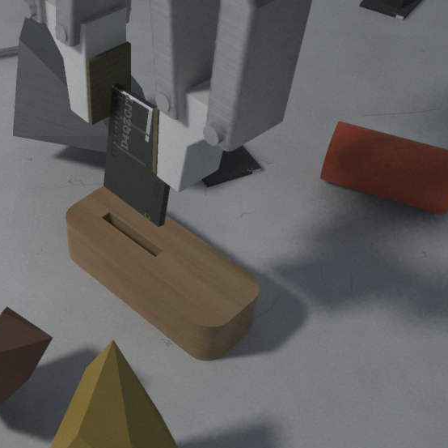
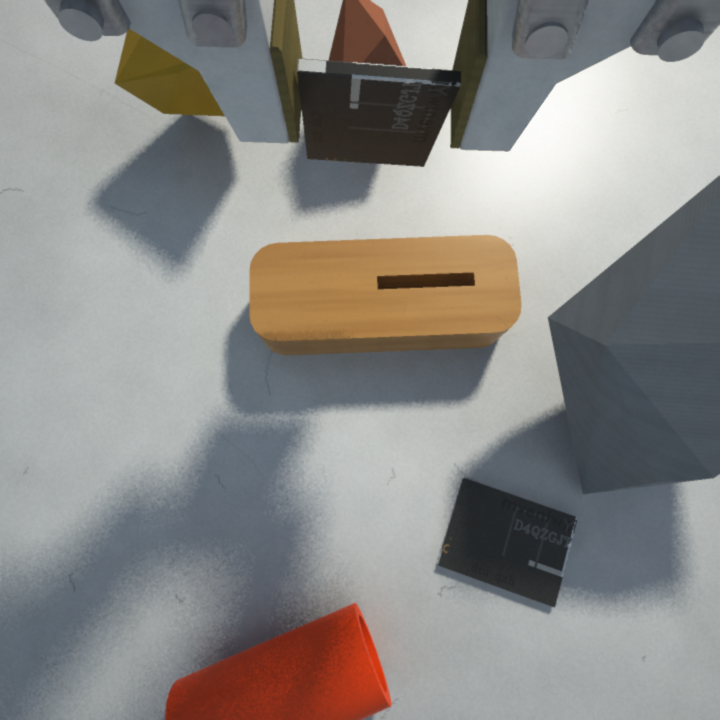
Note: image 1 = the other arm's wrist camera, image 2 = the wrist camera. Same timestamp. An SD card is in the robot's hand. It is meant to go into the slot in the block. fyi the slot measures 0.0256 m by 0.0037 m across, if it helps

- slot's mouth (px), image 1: (131, 233)
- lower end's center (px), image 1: (132, 205)
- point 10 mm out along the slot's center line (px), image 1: (131, 212)
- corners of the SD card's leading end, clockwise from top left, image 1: (103, 186), (108, 184), (164, 225), (158, 227)
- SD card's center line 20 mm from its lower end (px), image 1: (140, 143)
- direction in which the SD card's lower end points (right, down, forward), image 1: [-0.08, 0.80, 0.60]
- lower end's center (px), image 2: (366, 158)
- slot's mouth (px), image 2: (425, 280)
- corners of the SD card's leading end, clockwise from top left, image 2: (307, 149), (424, 157), (423, 167), (307, 159)
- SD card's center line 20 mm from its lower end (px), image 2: (373, 111)
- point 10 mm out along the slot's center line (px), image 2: (430, 266)
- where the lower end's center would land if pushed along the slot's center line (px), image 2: (364, 230)
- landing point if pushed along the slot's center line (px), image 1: (132, 282)
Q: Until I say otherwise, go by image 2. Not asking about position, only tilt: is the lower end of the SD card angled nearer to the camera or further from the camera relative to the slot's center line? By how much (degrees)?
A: further, 10 degrees
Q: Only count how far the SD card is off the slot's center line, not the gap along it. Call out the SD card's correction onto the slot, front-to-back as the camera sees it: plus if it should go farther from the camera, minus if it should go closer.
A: -11.4 mm
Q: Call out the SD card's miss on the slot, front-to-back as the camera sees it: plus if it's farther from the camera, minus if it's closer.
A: +11.4 mm
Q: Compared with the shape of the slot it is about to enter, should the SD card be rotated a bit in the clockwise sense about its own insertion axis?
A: No
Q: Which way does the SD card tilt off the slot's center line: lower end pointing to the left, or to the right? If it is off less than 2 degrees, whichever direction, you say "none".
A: left
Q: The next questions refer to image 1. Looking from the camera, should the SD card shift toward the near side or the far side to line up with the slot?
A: Far side
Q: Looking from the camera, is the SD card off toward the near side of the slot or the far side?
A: Near side
